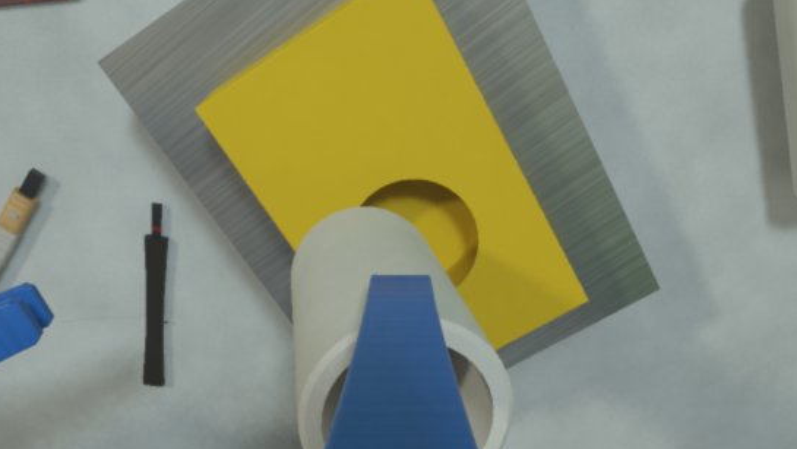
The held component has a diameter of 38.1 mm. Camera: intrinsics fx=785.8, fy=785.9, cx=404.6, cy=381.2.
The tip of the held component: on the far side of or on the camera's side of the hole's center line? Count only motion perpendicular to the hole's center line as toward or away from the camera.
camera's side
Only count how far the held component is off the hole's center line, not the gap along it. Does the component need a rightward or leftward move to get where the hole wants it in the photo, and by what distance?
Rightward, 14 mm
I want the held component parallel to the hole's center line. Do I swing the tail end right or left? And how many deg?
6° left
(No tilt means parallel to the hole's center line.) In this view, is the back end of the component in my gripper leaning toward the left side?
No
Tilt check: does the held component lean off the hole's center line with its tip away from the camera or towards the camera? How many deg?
4° away
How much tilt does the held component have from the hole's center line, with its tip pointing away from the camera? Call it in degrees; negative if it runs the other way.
4
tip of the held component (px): (363, 278)
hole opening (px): (413, 244)
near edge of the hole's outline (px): (410, 179)
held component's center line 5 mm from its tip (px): (365, 284)
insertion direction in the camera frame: [-0.04, -0.50, 0.87]
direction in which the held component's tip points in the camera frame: [-0.14, -0.43, 0.89]
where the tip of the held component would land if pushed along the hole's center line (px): (364, 243)
